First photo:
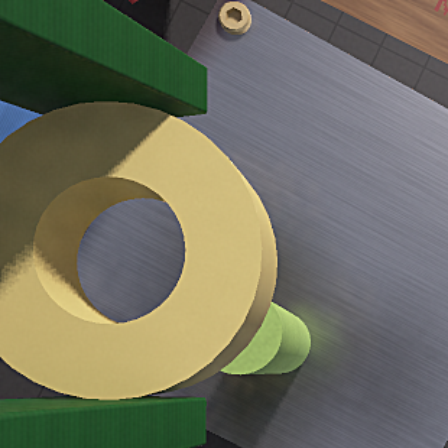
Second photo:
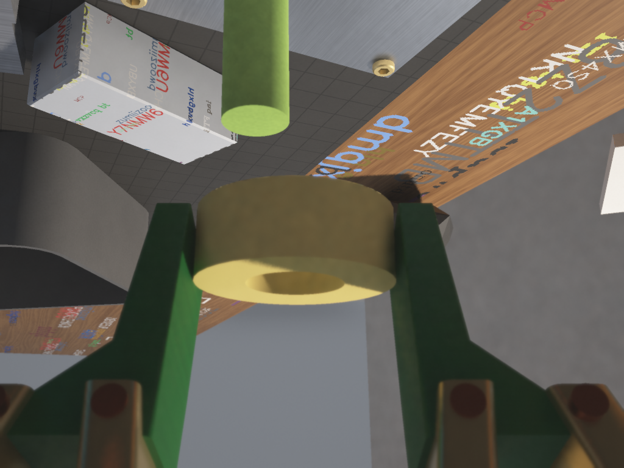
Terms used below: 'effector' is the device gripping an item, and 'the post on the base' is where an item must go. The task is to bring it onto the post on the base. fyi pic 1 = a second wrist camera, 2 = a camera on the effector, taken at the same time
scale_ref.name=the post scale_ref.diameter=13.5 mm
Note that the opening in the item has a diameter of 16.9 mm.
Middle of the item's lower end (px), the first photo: [144, 263]
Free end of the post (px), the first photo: [238, 331]
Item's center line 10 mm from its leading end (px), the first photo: [118, 253]
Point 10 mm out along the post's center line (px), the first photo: [226, 328]
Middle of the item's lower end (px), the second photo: [295, 212]
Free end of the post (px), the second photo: [255, 121]
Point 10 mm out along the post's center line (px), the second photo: [255, 168]
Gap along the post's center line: 22.1 mm
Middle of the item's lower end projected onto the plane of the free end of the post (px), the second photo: [294, 100]
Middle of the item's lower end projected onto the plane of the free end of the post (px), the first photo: [185, 281]
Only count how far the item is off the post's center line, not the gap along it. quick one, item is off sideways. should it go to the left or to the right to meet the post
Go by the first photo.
to the right
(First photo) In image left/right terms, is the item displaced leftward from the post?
Yes
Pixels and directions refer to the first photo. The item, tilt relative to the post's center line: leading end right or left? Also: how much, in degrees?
Right, 1°
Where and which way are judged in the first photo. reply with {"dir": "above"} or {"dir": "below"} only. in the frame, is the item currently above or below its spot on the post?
{"dir": "above"}
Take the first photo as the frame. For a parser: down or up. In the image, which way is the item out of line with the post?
up
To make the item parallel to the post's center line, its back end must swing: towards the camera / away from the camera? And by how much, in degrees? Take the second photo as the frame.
Away, 1°
